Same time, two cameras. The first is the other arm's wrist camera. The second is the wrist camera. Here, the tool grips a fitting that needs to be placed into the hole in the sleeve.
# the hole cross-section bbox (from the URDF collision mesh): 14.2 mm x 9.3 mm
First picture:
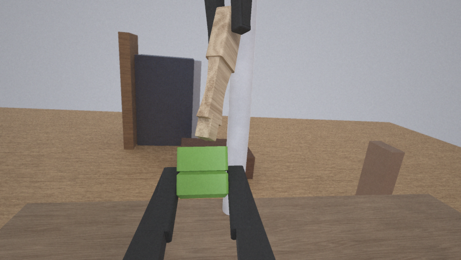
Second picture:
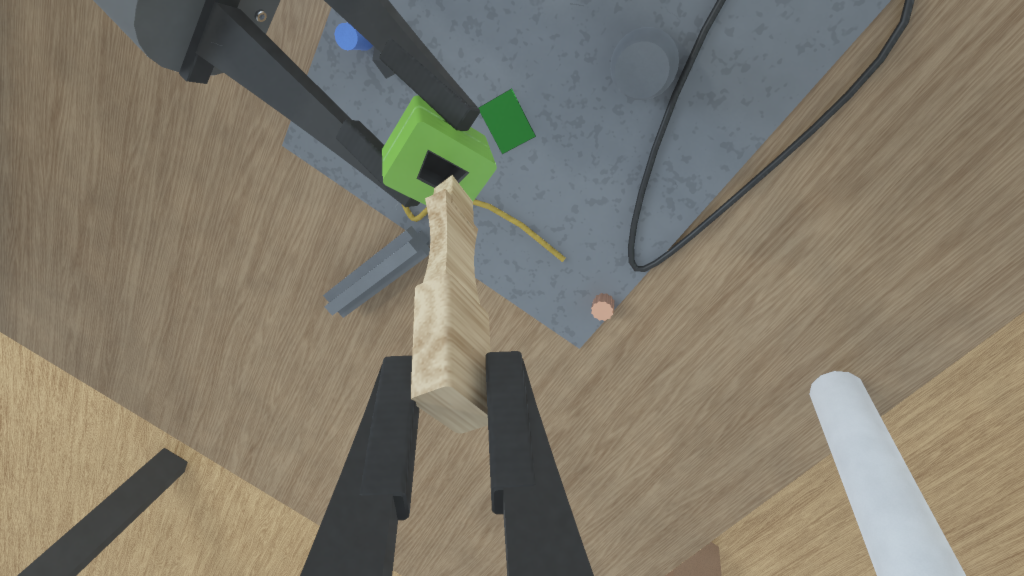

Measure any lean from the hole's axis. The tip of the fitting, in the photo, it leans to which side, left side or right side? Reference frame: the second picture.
right
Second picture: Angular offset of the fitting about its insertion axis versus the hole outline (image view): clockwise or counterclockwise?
clockwise
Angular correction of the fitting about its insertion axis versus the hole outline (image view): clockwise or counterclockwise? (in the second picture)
counterclockwise
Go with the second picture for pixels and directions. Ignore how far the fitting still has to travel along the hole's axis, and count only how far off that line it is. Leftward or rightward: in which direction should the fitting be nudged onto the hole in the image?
Leftward
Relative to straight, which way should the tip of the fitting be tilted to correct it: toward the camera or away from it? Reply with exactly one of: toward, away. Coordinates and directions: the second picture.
away
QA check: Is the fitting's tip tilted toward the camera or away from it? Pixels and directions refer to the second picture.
The tip is tilted 9° toward the camera.
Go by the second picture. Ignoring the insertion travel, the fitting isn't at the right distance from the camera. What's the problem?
It's too far from the camera.
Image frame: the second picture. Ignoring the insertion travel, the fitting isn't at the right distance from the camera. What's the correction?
Bring it closer to the camera.
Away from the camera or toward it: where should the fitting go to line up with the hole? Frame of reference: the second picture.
Toward it
